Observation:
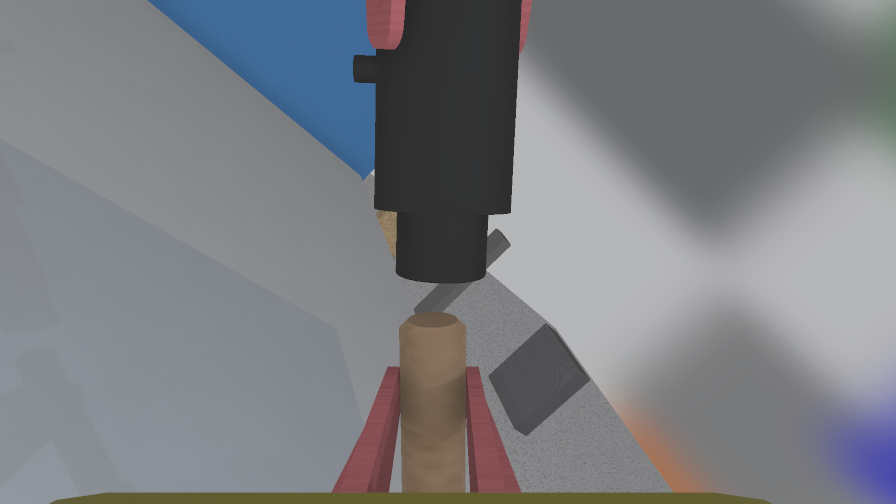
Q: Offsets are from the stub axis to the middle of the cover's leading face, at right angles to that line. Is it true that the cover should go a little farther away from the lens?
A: No
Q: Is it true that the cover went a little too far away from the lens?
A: Yes
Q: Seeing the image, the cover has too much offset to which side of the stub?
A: The right
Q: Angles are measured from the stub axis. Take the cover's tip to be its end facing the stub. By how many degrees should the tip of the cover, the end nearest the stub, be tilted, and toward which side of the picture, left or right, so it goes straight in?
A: 2.0° to the right
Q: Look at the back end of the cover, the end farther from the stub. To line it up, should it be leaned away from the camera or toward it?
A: Toward it
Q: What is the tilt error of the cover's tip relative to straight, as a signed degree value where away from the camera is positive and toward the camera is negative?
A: -2.3°
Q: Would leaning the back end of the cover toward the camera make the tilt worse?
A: No
